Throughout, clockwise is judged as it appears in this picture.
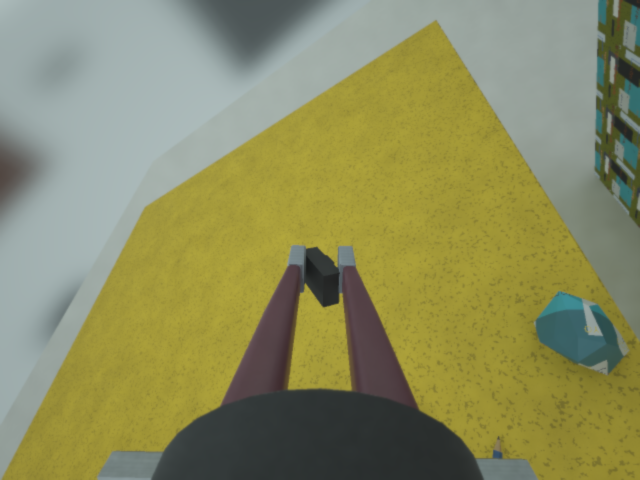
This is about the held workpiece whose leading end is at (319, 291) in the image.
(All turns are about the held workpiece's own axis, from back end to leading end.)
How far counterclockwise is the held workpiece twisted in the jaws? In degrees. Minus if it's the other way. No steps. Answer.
24.4
